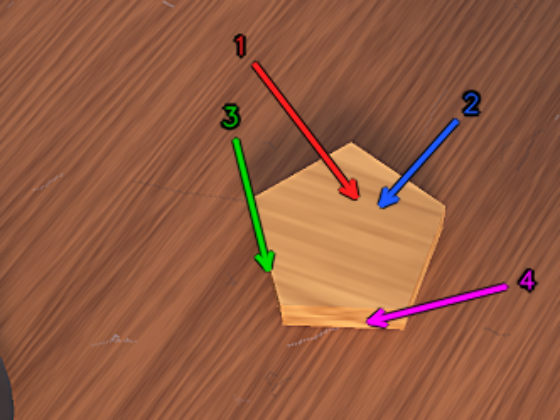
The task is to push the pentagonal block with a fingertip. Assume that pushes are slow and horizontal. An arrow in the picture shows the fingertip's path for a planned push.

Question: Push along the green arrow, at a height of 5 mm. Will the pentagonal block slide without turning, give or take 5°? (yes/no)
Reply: no
